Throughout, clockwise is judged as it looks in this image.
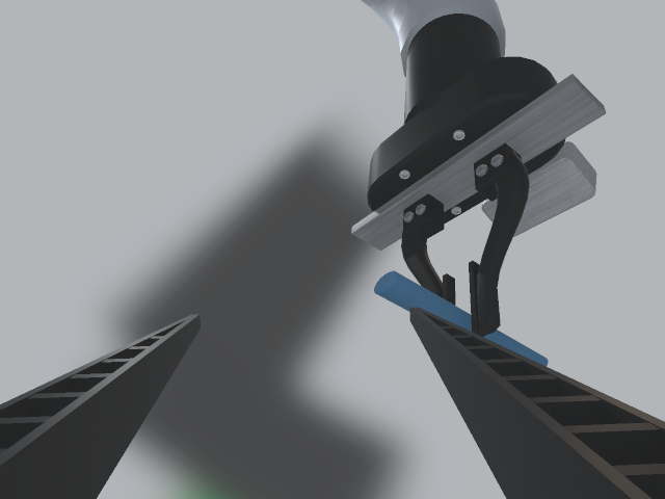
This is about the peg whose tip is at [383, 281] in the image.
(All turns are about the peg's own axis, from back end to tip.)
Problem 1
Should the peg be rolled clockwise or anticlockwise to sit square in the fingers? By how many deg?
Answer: 12.8° clockwise

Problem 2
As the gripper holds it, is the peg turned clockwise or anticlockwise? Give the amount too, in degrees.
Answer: 12.8° anticlockwise
